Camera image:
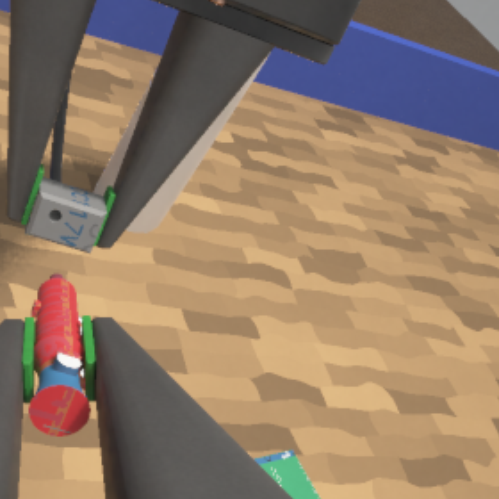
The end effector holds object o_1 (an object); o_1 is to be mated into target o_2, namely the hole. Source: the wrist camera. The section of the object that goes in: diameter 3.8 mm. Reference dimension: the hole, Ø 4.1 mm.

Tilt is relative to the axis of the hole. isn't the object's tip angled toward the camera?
no
